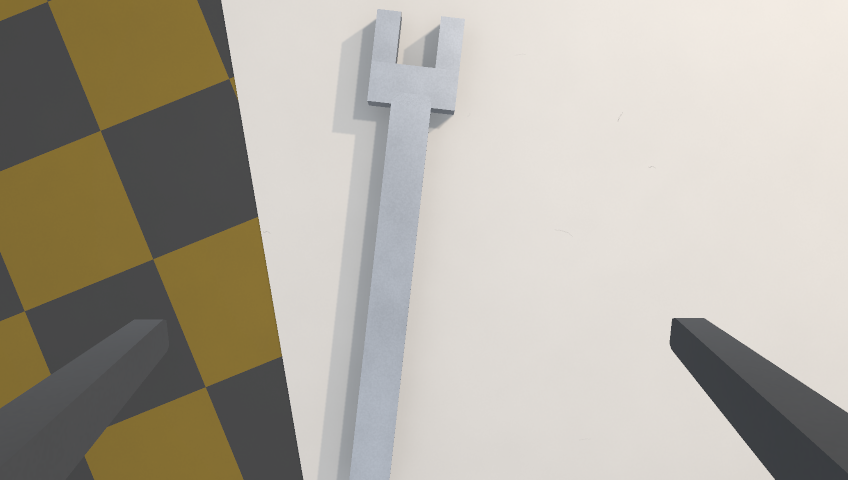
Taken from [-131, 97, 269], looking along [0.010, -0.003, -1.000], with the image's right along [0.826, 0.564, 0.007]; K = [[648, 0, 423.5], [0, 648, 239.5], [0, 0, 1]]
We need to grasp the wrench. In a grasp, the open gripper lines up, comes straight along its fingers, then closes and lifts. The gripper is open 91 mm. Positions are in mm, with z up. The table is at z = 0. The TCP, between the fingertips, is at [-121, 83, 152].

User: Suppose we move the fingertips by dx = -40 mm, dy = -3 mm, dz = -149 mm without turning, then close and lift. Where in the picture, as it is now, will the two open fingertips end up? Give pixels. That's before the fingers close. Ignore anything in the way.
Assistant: [222, 229] and [444, 228]

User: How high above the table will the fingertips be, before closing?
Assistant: 3 mm

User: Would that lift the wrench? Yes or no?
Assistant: Yes

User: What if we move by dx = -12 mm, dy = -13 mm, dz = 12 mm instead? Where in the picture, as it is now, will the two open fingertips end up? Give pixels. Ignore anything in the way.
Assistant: [32, 366] and [594, 364]

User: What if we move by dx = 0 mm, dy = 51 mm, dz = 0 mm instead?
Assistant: [326, 100] and [828, 99]
